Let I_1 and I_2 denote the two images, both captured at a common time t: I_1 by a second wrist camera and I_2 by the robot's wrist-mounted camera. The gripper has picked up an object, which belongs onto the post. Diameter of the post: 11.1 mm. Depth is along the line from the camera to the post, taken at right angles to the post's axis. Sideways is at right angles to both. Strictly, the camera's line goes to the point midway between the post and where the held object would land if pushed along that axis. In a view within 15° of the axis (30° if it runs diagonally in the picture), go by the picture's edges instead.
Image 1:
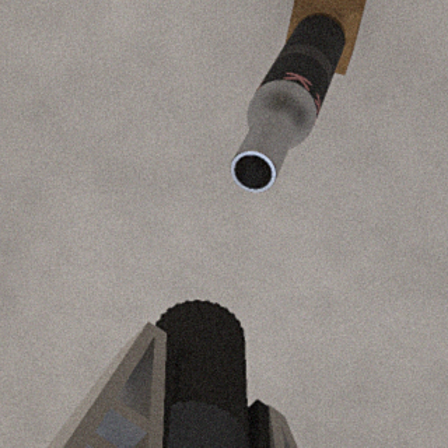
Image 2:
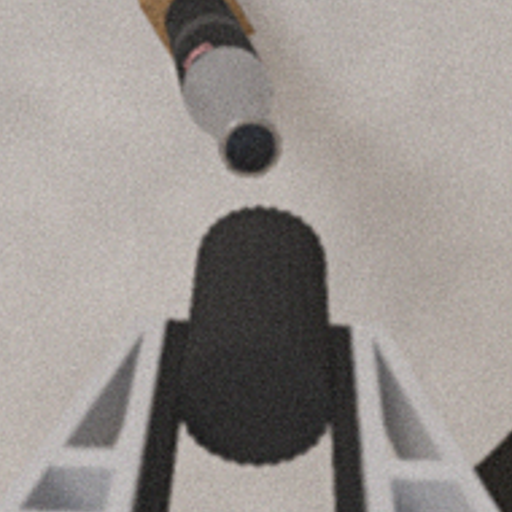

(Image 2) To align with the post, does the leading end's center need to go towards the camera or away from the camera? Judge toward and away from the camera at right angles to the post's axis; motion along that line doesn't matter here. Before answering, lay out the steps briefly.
Image 2: leading end at (261, 260), post at (251, 148)
Image 1: leading end at (198, 338), post at (253, 172)
Let g be the gap along the axis, d the offset away from image 2's camera, and s the offset to the right in image 2
s ≈ -4.3 mm
In image 2 it looks 13.2 mm out along the axis: 0.35 g + 0.93 d + 0.03 s = 13.2
In image 1 it looks 30.2 mm out along the axis: 0.5 g - 0.86 d + 0.03 s = 30.2
Solving: g = 51.8 mm, d = -5.2 mm
=> Away
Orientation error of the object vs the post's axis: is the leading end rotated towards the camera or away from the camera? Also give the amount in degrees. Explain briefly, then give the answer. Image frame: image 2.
Leading end at (261, 260)
20 mm back along its center line: (256, 376)
If it were straight, that would be at (288, 343)
The difference has a component of 22.1 px away from the camera
At about 8.54 px/mm, that's 22.1 / 8.54 = 2.6 mm
Its back end leans asin(2.6 / 20) = 7° that way, so its leading end points towards the camera
=> 7 degrees towards
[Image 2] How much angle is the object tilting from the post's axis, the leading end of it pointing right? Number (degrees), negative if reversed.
13
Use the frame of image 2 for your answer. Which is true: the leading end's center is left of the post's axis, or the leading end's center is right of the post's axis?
Left
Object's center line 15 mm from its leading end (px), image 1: (195, 399)
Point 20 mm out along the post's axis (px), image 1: (231, 215)
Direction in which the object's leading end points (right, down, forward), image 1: [0.04, -0.35, 0.93]
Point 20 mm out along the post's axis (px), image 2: (268, 191)
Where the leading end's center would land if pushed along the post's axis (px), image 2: (218, 130)
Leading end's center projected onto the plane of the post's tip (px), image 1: (261, 197)
